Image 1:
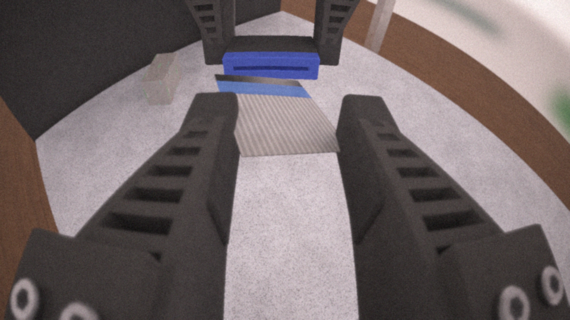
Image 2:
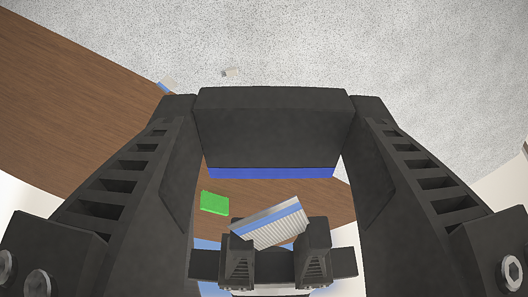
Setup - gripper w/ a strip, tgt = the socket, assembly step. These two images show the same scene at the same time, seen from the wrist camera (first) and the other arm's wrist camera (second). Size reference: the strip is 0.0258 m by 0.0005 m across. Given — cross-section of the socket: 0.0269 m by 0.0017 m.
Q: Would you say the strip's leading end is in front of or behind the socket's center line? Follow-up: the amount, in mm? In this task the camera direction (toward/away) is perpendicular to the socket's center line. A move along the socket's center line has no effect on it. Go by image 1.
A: in front, 5.4 mm

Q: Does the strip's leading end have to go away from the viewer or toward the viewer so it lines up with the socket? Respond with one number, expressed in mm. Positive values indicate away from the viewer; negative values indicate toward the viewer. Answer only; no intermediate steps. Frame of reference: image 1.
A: 5.4

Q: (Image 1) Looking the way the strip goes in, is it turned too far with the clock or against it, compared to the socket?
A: With it

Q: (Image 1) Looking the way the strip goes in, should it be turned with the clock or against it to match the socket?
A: Against it

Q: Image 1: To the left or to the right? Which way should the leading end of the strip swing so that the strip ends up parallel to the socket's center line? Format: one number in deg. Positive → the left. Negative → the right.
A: -20

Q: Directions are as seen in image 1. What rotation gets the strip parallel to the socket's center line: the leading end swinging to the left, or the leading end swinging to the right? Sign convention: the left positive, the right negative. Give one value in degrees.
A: -20

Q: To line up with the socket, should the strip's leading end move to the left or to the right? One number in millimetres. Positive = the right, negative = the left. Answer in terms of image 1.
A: 3.6

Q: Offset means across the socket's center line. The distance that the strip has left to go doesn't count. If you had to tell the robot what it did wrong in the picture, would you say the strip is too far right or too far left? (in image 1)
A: I'd say it's too far left.

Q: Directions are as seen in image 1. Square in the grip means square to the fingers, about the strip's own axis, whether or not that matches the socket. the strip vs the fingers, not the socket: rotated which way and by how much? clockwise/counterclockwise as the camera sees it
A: clockwise, 17°
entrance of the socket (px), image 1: x=270, y=68
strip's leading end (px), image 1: x=258, y=77
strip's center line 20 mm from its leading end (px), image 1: x=283, y=119
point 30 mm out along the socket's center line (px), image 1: x=268, y=121
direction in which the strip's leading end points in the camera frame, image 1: [-0.35, -0.71, 0.61]
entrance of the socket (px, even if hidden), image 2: x=271, y=166
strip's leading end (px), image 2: x=260, y=211
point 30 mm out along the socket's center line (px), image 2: x=268, y=213
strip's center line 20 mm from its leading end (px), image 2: x=278, y=231
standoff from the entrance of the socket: 16.9 mm
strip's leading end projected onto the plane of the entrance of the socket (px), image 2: x=260, y=183
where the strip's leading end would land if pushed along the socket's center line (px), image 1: x=261, y=54

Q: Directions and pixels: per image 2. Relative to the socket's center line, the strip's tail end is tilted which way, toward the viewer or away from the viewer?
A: away
